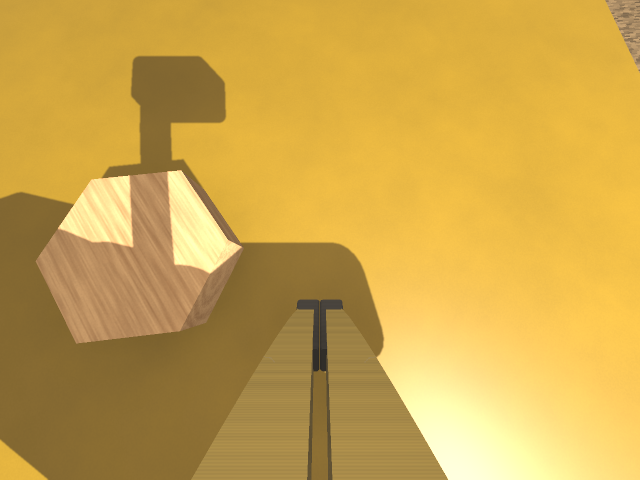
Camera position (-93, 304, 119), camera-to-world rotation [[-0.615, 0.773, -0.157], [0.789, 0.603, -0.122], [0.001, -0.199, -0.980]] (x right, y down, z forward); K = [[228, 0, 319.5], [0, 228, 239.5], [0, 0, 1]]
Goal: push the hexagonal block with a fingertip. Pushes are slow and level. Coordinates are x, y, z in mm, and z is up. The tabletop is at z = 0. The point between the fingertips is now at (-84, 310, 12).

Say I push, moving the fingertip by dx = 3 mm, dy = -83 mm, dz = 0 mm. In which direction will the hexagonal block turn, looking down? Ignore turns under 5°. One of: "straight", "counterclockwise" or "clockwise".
counterclockwise
